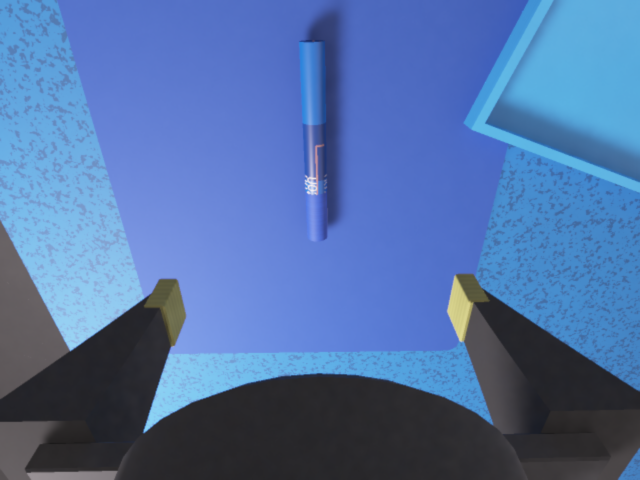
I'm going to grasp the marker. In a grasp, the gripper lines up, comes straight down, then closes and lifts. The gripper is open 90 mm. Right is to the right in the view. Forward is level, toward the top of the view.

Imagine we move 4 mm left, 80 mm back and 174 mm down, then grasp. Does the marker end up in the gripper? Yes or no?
Yes

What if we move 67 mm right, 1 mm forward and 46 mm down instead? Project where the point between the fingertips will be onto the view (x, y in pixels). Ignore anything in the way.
[468, 225]
